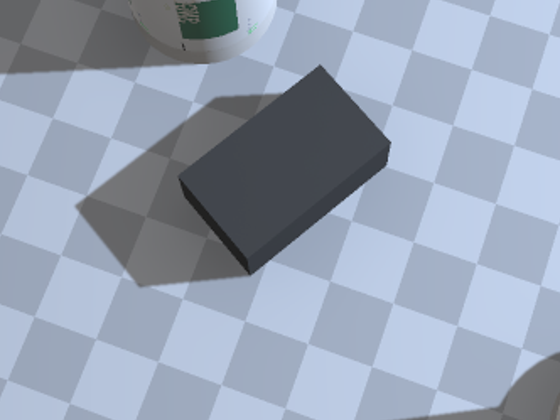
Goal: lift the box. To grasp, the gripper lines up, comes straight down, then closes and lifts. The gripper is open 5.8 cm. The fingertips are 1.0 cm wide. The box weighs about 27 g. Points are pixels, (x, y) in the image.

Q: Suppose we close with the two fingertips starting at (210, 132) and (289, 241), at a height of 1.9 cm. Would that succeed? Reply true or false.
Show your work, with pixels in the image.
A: Way in: clear.
The fingers overlap it by 1.3 cm from their tips.
Width at the pads: 4.4 cm
Once gripped, the pads press on it head-on.
Weight: about 27 g
Center of mass: (285, 170), 1.6 cm horizontally from the middle of where it's gripped
The pads can hold that.
Answer: true
